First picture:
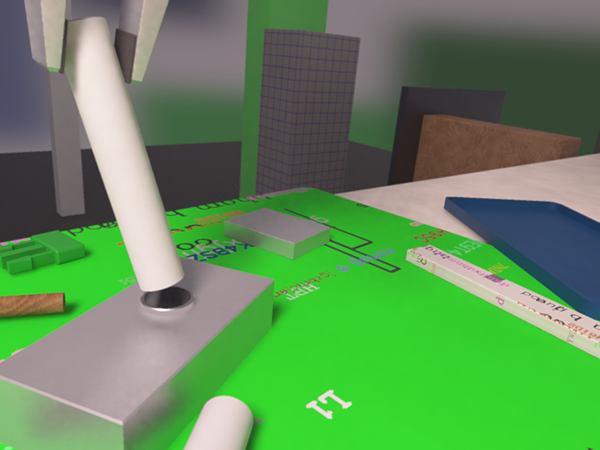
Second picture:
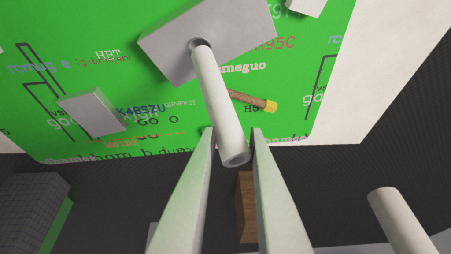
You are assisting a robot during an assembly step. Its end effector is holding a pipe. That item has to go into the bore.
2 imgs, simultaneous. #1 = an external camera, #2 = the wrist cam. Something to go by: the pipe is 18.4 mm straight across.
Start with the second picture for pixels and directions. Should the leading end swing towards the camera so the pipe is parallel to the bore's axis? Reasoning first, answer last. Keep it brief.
Leading end at (201,55)
50 mm back along its center line: (216,97)
If it were straight, that would be at (201,88)
The difference has a component of 10.2 px away from the camera
At about 1.18 px/mm, that's 10.2 / 1.18 = 8.6 mm
Its rear end leans asin(8.6 / 50) = 10° that way, so its leading end points towards the camera
Answer: No
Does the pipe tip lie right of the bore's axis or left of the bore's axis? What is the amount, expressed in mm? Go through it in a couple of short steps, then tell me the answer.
Leading end at (201,55), bore at (199,49)
Gap along the axis ≈ 7.6 mm
Pushed straight in, it lands at (201,51)
Its miss has a component of 2.3 px right
Scale that way ≈ 1.15 px/mm
Offset = 2.3 / 1.15 = 2.0 mm
Answer: 2.0 mm right
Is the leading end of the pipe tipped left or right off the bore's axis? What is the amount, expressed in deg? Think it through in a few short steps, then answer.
Leading end at (201,55)
50 mm back along its center line: (216,97)
If it were straight, that would be at (201,88)
The difference has a component of 15.9 px right
At about 1.43 px/mm, that's 15.9 / 1.43 = 11.1 mm
Its rear end leans asin(11.1 / 50) = 13° that way, so its leading end points left
Answer: 13° left
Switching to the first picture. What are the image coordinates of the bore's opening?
(167,296)
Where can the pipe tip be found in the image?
(162,280)
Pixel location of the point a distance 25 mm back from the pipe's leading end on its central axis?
(144,224)
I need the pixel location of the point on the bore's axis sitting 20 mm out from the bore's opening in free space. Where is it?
(167,253)
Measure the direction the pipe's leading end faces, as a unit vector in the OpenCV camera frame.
[0.20, 0.93, 0.32]
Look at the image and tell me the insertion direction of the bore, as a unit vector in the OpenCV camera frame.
[-0.08, 0.94, 0.33]
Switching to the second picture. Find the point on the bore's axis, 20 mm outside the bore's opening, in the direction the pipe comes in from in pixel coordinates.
(199,60)
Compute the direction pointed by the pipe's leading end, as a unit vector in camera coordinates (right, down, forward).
[-0.27, -0.80, 0.53]
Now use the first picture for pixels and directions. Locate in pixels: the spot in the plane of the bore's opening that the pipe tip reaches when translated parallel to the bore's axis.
(162,296)
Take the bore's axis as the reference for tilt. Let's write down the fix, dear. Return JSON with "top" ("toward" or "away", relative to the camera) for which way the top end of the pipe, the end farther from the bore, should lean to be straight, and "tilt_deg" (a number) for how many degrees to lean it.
{"top": "toward", "tilt_deg": 5}
